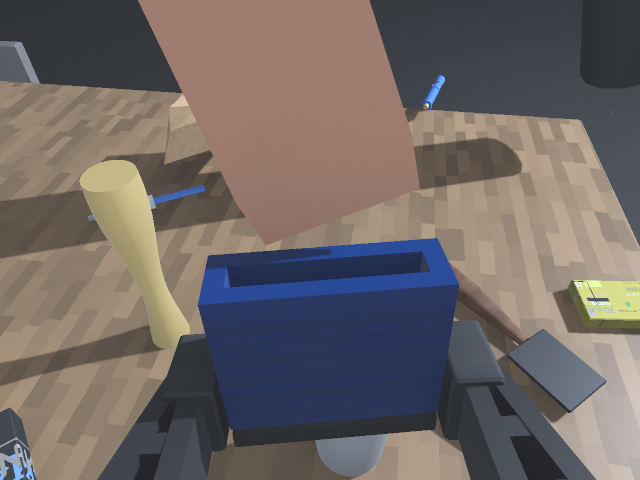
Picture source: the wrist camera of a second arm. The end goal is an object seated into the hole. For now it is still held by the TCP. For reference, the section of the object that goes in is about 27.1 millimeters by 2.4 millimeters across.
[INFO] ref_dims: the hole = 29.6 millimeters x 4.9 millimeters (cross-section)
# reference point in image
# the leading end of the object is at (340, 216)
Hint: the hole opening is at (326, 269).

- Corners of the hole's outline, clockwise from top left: (226, 266), (422, 251), (430, 271), (223, 287)
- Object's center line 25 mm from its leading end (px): (274, 51)
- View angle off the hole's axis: 51°
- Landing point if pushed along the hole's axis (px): (341, 241)
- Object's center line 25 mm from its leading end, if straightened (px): (336, 42)

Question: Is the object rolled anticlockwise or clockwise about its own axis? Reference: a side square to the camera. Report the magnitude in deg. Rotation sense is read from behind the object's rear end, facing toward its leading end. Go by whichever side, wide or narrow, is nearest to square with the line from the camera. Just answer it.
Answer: Clockwise, 5°

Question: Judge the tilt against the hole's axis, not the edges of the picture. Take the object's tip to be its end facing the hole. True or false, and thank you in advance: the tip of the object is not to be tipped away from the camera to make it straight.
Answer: False

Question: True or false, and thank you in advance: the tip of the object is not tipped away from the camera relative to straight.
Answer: True

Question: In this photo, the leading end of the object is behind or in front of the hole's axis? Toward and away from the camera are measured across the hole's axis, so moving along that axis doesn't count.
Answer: Behind

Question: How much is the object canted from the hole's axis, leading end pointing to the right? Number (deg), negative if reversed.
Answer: 19

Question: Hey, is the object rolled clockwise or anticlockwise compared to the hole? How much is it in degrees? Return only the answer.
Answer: Clockwise, 1°

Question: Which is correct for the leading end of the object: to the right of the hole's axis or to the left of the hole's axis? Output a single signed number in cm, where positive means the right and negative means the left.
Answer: 0.2
